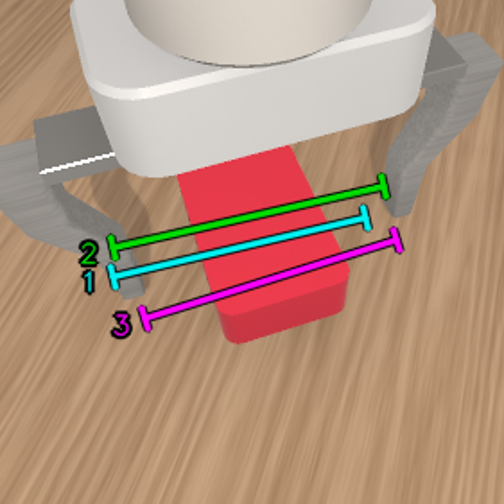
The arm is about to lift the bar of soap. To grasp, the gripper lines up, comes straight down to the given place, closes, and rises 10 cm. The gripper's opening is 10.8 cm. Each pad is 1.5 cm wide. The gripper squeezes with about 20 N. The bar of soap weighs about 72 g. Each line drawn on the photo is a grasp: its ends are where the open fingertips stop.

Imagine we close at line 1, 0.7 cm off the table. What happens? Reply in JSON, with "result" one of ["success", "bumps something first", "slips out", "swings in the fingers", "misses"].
{"result": "success"}
